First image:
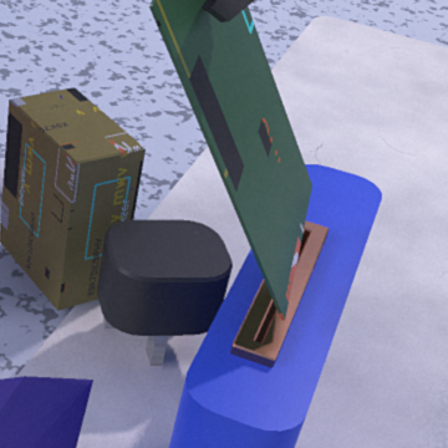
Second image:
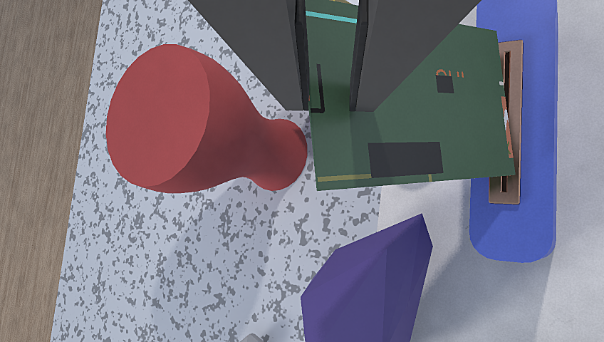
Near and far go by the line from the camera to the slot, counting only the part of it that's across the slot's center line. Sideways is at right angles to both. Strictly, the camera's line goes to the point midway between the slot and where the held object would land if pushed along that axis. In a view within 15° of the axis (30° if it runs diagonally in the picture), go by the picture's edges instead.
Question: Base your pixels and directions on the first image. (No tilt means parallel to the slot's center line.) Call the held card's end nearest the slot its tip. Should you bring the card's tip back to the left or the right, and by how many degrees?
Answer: The left, 29°
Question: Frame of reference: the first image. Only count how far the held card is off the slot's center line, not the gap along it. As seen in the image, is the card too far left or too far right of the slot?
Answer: Too far right
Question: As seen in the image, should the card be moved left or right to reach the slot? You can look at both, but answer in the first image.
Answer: Left
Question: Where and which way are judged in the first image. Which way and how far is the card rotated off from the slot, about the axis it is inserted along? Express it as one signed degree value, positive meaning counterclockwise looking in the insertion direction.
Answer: +5°
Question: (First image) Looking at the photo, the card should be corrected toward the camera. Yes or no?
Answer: Yes
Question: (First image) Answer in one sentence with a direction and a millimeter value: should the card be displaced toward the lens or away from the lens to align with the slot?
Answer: It should be displaced 4.8 mm toward the lens.
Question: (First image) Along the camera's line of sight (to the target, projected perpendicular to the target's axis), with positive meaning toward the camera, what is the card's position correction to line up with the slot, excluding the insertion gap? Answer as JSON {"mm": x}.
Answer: {"mm": 4.8}
